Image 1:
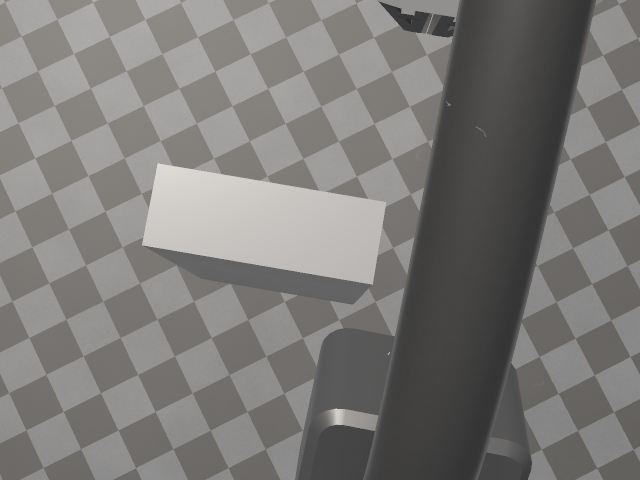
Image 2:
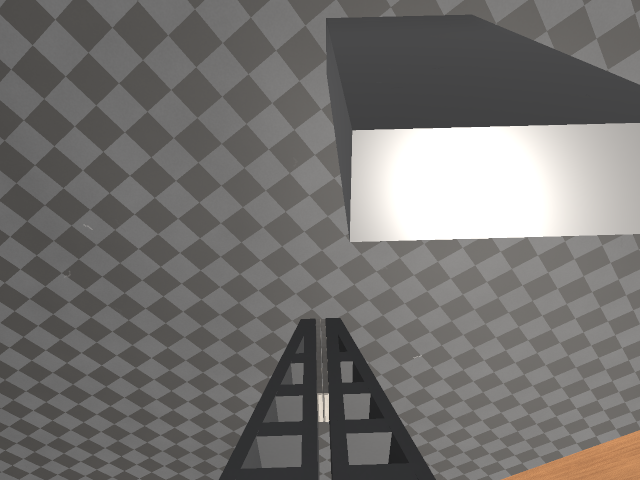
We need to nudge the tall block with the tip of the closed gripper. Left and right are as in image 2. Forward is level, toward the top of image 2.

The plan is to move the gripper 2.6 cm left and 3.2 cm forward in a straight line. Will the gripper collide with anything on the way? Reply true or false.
false
